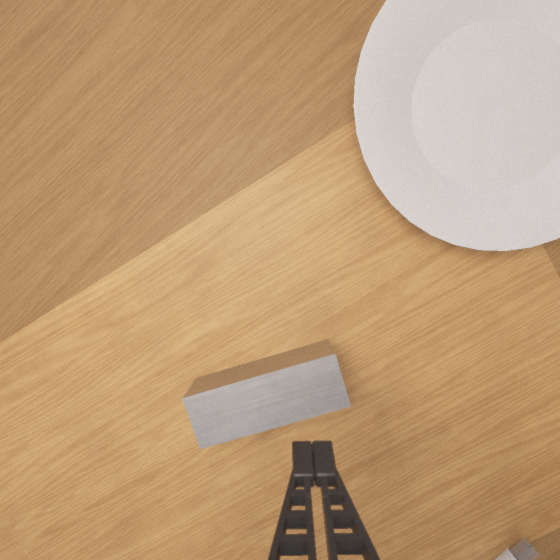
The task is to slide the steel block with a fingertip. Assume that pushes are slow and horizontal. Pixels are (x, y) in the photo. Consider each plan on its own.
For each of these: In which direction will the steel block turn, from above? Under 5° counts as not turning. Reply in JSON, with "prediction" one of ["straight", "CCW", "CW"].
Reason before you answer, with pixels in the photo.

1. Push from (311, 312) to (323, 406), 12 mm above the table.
Center of mass: (267, 391)
Looking along the push, its line passes 38 mm left of the center of mass.
Pushing on the left turns it clockwise.
Answer: {"prediction": "CW"}

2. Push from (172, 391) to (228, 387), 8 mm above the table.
Center of mass: (267, 391)
The line of the push goes through the center of mass.
That leaves almost no lever to turn it.
Answer: {"prediction": "straight"}
